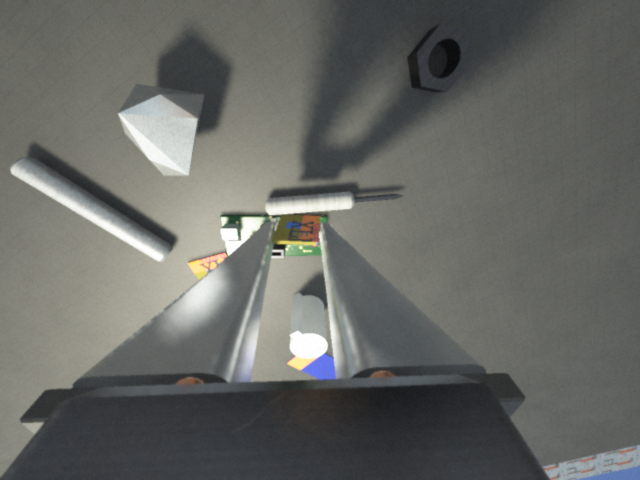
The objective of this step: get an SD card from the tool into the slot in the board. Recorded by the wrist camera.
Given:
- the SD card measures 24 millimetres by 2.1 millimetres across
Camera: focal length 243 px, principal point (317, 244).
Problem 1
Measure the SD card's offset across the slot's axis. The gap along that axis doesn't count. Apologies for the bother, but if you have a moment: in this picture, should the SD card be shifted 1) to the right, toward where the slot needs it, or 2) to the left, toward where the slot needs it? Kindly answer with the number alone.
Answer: 2
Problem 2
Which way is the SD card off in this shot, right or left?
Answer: It's off to the right.
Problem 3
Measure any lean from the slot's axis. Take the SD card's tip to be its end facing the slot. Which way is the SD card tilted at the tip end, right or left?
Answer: Right
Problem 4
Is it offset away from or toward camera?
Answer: Toward
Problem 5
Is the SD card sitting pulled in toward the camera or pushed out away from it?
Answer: Pulled in toward the camera, 36.9 mm.
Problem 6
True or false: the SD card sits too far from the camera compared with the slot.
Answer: False
